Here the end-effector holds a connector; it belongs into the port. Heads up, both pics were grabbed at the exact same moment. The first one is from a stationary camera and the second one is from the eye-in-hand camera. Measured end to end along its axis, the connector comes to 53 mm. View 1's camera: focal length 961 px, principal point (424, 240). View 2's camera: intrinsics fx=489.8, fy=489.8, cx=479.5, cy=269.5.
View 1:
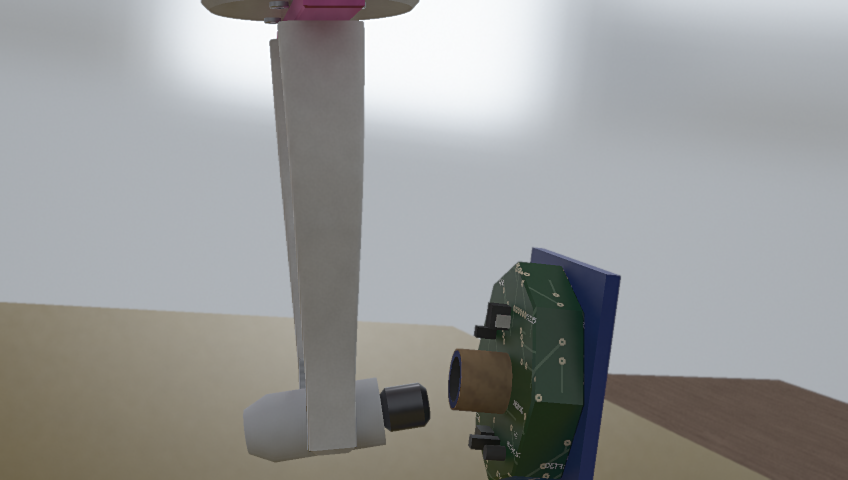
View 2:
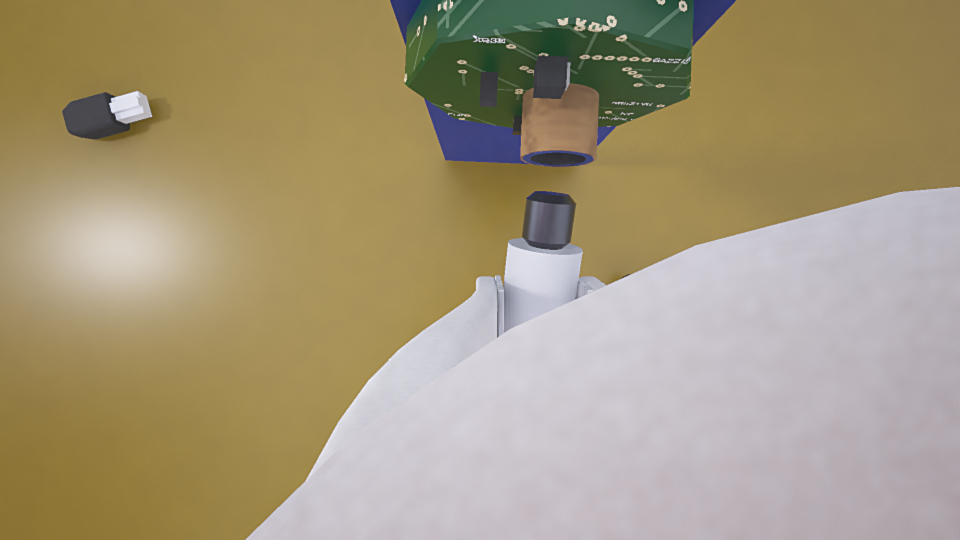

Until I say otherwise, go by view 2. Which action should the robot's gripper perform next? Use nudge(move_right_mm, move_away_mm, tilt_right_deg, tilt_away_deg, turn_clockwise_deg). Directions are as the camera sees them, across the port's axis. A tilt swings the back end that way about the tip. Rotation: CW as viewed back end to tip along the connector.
nudge(1.0, -7.9, 5, -14, 0)
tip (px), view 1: (428, 403)
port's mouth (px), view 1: (454, 379)
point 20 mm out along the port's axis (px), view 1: (388, 373)
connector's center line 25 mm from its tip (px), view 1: (343, 416)
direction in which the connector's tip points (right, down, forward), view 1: [0.99, -0.14, 0.10]
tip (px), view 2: (552, 193)
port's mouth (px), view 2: (557, 159)
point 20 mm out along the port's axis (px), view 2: (554, 241)
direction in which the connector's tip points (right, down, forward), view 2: [0.09, -0.96, -0.26]
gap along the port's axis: 7.1 mm
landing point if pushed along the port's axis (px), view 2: (553, 165)
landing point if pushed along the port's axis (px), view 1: (451, 405)
